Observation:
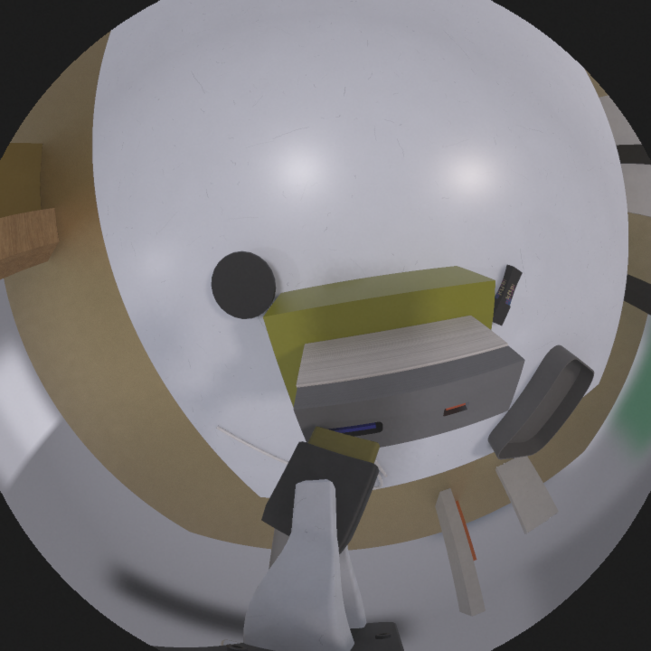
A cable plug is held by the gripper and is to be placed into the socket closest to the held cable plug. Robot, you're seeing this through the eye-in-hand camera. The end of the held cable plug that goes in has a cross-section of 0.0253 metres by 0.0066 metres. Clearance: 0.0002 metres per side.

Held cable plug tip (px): (346, 437)
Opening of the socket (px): (351, 431)
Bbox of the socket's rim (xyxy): [318, 422, 382, 439]
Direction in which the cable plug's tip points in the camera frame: [0.39, -0.68, 0.63]
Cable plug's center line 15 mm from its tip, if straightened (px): (349, 471)
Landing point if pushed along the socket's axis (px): (346, 424)
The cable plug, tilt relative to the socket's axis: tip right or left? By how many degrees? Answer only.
Right, 24 degrees
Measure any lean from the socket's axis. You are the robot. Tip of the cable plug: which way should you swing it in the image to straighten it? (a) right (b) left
b
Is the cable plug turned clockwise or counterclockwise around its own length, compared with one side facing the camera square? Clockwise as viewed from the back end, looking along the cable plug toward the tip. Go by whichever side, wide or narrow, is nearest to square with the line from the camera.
Counterclockwise
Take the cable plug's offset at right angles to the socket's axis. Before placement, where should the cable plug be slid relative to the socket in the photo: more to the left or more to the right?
It should be slid more to the right.
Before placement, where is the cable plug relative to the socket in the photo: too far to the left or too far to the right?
It's too far to the left.
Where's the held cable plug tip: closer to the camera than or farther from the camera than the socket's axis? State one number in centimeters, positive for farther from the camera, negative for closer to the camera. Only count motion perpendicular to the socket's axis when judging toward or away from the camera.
-0.4
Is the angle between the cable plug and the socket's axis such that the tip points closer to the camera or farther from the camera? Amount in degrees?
Closer, 21 degrees
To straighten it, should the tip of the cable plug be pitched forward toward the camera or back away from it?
The tip should be pitched back away from the camera.
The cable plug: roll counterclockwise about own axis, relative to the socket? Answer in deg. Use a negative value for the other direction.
1
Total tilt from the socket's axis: 32 degrees
